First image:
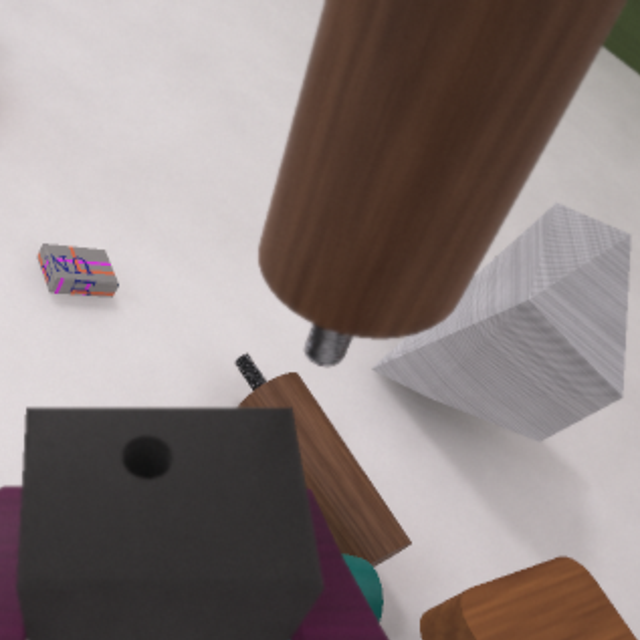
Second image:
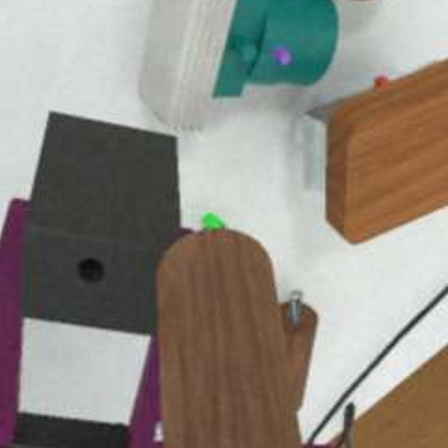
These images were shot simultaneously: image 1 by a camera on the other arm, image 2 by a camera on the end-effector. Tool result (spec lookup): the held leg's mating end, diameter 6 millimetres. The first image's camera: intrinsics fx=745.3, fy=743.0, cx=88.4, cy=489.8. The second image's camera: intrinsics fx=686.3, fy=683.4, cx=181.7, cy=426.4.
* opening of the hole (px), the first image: (147, 457)
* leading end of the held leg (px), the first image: (323, 352)
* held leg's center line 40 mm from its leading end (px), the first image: (432, 82)
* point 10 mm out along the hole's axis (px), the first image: (152, 413)
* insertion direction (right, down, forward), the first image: [0.00, 0.51, 0.86]
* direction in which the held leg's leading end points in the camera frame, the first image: [0.00, 0.51, 0.86]
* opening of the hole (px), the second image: (91, 270)
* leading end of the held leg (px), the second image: (210, 235)
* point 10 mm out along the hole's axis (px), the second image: (88, 295)
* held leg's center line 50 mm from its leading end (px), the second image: (225, 386)
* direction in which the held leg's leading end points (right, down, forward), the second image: [-0.03, -0.75, 0.66]
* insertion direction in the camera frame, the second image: [-0.03, -0.75, 0.66]
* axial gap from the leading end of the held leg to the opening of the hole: 2.3 mm
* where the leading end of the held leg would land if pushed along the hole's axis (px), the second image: (210, 230)
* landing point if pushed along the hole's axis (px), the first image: (319, 362)
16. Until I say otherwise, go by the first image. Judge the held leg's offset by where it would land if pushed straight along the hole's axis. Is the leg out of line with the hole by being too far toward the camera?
No
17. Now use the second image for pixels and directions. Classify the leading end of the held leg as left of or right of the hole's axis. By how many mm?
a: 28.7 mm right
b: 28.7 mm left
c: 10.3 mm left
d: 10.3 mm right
a
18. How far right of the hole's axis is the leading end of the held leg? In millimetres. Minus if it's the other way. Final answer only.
28.7
